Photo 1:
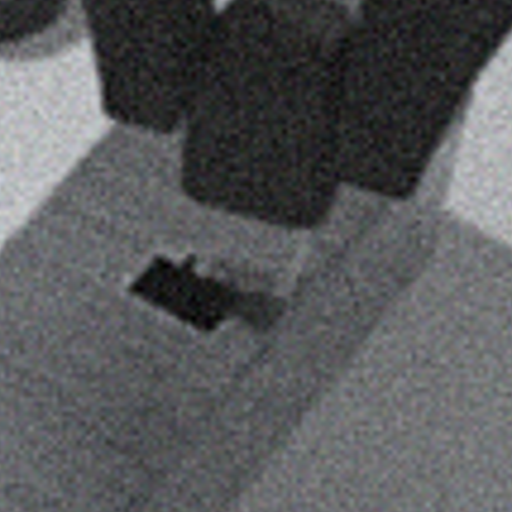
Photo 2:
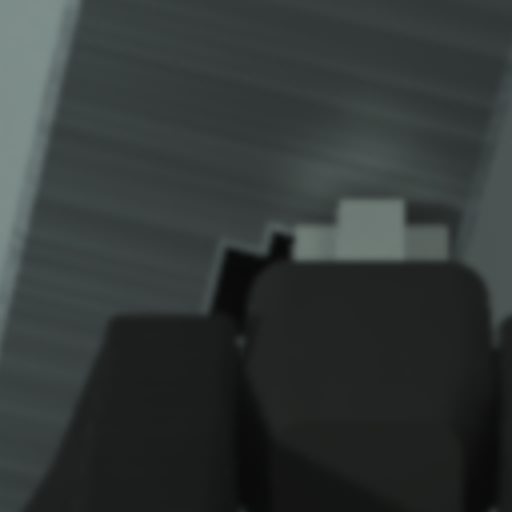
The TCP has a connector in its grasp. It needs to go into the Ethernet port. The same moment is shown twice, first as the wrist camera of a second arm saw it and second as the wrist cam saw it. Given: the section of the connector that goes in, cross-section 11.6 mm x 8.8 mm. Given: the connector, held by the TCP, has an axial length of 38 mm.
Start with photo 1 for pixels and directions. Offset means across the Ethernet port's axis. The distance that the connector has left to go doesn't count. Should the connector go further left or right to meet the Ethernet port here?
left

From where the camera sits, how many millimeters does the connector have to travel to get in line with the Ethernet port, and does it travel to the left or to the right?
7.3 mm, to the left

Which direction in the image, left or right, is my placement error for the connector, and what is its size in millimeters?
Right, 7.3 mm

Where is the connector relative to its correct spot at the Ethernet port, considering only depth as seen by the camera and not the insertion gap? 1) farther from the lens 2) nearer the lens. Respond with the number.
1

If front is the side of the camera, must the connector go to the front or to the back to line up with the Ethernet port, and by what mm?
To the front, 2.9 mm.

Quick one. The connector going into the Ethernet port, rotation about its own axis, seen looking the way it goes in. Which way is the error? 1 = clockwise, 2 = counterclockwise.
2

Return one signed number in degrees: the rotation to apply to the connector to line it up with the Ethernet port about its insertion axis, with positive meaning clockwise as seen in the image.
14

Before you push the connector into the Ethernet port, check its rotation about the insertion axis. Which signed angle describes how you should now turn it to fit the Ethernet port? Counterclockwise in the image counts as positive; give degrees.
-14°
